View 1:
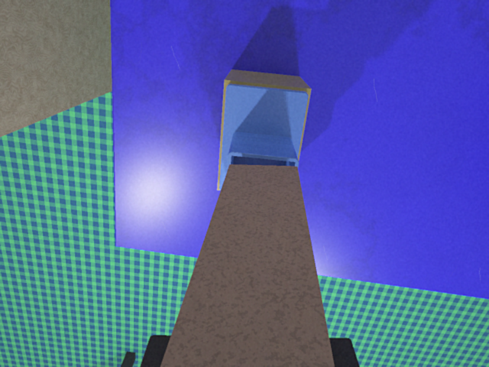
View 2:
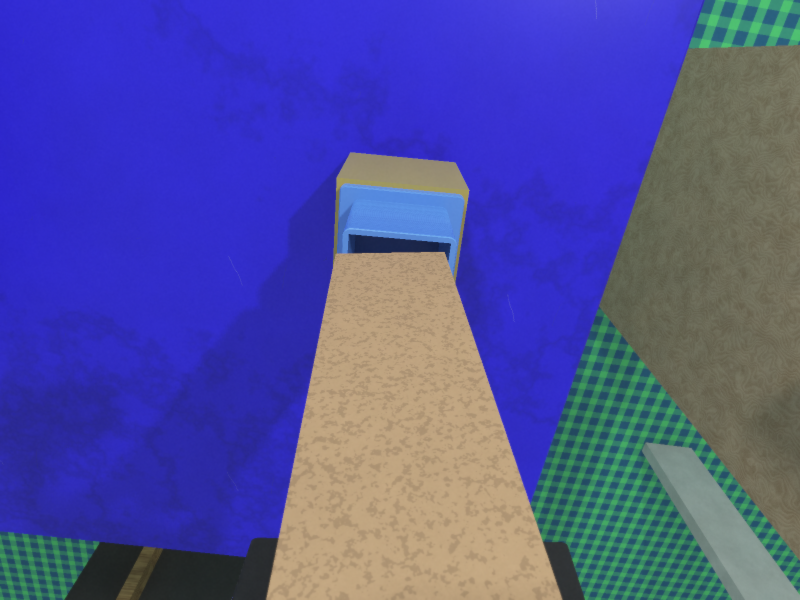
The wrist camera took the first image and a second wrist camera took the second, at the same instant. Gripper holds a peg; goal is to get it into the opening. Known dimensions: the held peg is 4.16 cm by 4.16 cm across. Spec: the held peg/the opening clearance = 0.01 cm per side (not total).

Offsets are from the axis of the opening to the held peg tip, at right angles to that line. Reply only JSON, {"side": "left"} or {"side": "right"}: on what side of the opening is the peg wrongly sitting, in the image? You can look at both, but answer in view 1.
{"side": "right"}
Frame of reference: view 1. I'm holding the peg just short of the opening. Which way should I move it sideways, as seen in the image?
Left.
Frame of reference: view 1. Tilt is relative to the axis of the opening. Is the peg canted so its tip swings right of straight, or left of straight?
Right
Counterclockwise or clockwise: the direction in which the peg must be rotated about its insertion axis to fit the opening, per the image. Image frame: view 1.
clockwise
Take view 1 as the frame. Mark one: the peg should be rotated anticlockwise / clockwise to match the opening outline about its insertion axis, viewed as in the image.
clockwise
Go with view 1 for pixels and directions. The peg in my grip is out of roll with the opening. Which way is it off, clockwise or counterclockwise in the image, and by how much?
Counterclockwise, by 6°.
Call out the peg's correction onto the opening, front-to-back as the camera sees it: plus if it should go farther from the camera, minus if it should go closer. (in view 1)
+0.8 mm
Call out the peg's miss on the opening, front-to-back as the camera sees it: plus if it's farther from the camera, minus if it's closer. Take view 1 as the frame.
-0.8 mm
